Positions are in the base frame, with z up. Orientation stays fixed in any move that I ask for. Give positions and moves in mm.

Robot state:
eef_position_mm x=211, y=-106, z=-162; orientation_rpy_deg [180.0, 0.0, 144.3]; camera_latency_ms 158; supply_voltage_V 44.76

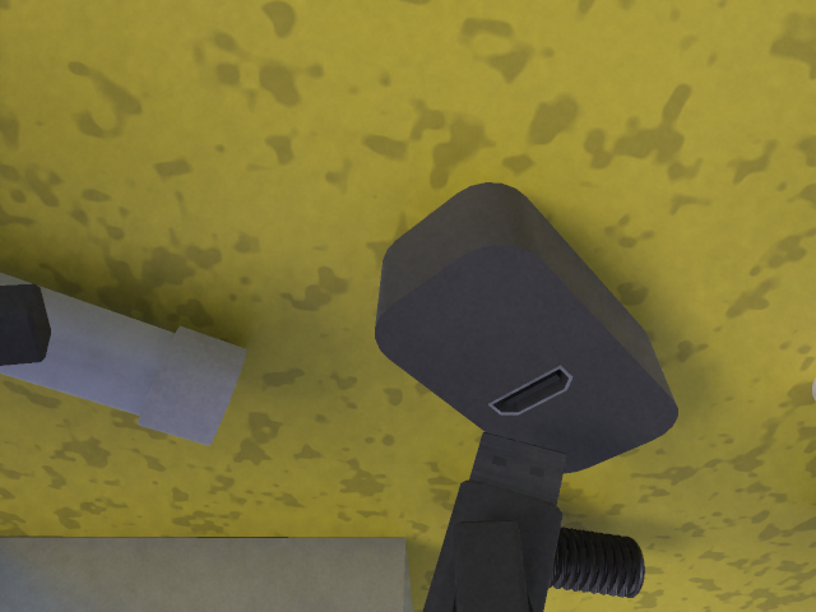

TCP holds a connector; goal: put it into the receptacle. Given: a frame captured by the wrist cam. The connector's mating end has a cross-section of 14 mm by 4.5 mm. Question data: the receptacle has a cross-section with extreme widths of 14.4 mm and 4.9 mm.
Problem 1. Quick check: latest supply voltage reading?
44.76 V

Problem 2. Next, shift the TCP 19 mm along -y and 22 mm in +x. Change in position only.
x=22, y=-19, z=0

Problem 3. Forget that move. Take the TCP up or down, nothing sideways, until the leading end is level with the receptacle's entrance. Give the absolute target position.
x=211, y=-106, z=-172
